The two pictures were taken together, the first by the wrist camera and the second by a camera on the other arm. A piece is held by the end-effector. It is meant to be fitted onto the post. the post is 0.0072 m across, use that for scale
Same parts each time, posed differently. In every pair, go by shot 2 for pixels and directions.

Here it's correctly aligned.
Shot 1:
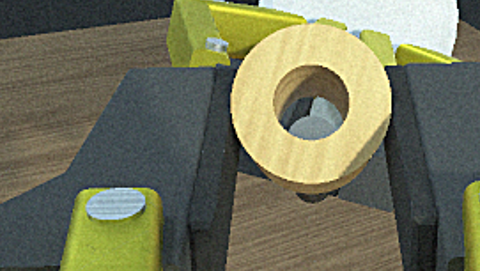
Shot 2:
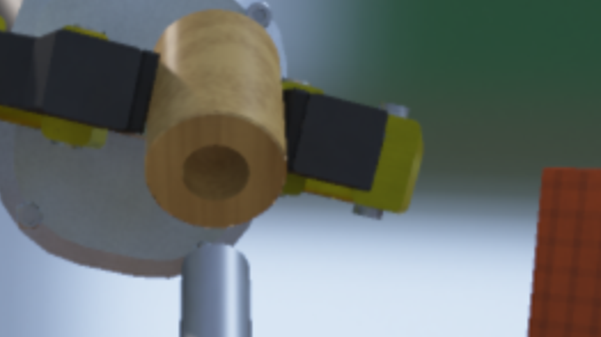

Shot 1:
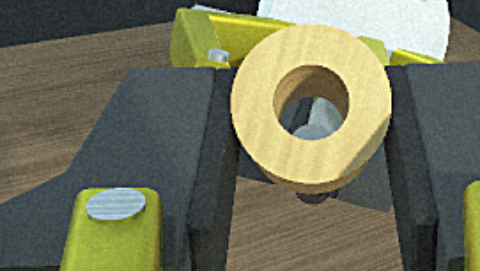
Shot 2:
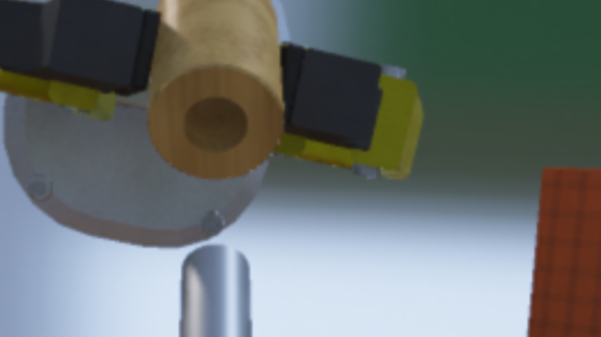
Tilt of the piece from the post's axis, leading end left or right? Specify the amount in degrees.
0°

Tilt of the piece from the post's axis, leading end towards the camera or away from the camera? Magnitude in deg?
0°

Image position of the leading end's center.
(215, 125)

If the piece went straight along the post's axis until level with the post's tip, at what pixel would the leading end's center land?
(215, 270)

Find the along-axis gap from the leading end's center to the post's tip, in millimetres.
26.0 mm

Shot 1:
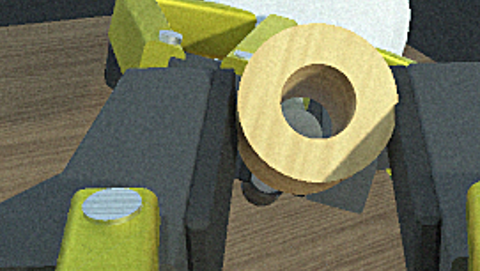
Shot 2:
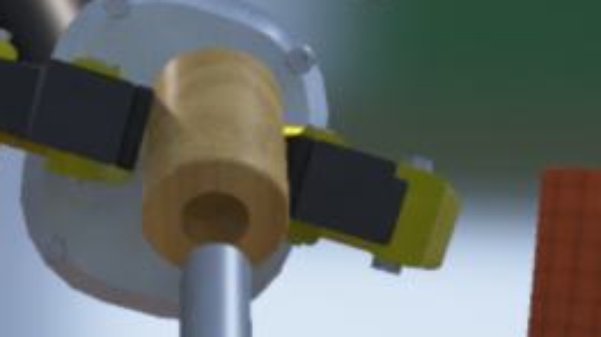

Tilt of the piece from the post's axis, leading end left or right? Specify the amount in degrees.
0°

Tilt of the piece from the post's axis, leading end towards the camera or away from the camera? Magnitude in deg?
0°

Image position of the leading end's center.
(215, 220)

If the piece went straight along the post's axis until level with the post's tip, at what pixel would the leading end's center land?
(215, 270)

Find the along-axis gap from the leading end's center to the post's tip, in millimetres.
8.3 mm

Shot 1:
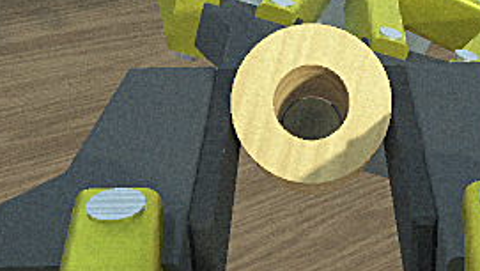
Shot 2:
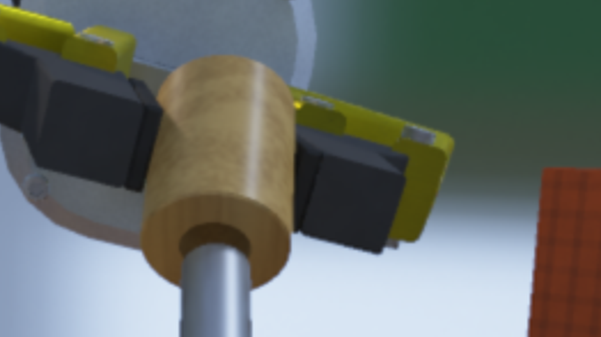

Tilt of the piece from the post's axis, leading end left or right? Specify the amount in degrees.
Left, 3°

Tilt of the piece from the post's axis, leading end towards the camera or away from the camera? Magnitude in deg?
Away, 7°

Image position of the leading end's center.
(215, 248)

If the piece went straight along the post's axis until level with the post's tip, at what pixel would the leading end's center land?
(215, 271)

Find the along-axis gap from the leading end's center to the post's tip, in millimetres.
3.8 mm
